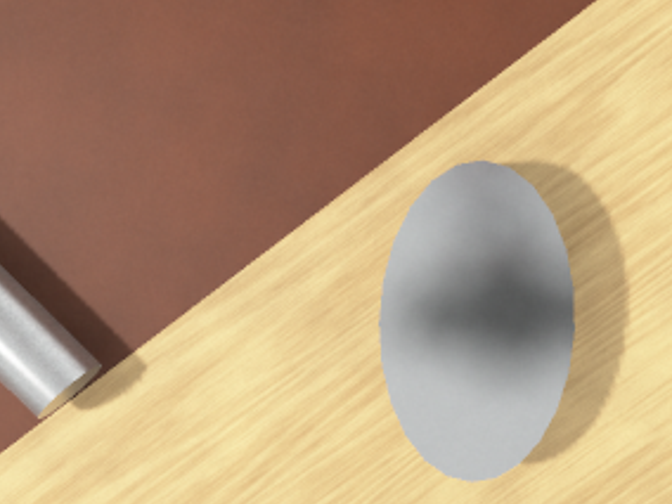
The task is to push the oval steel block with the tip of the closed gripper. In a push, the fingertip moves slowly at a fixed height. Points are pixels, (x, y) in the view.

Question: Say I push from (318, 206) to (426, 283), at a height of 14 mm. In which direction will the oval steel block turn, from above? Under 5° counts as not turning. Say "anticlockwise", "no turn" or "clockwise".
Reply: no turn

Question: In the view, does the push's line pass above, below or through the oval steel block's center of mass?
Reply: Through it

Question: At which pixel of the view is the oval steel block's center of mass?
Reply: (477, 322)
